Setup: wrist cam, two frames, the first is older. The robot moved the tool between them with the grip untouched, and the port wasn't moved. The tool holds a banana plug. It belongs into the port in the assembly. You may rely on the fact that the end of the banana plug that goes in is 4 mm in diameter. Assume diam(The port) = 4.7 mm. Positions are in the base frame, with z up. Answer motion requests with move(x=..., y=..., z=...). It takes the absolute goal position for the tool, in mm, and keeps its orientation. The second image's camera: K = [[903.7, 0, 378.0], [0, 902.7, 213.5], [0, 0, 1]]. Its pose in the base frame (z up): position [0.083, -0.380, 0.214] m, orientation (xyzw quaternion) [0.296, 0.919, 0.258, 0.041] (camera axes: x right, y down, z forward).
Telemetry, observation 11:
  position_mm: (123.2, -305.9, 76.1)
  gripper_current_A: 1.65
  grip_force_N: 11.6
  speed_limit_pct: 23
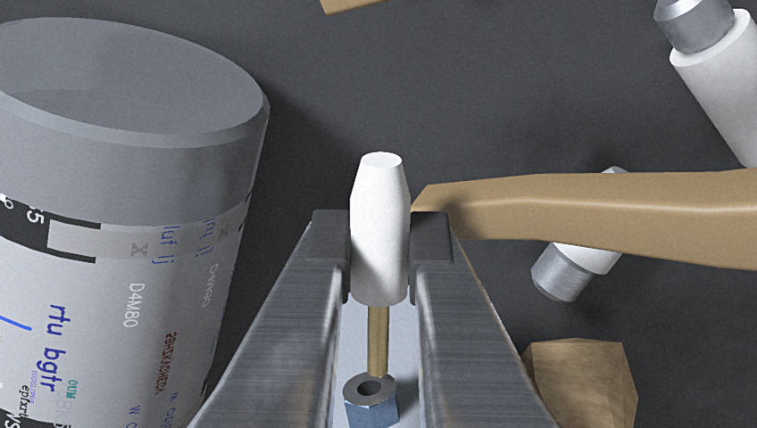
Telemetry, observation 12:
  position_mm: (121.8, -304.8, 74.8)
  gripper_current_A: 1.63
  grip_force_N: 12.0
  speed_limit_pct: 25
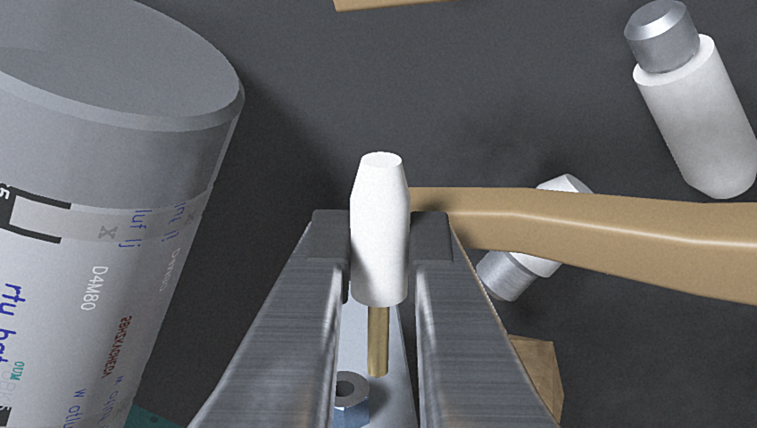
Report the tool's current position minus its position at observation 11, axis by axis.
(-1.4, 1.1, -1.3)
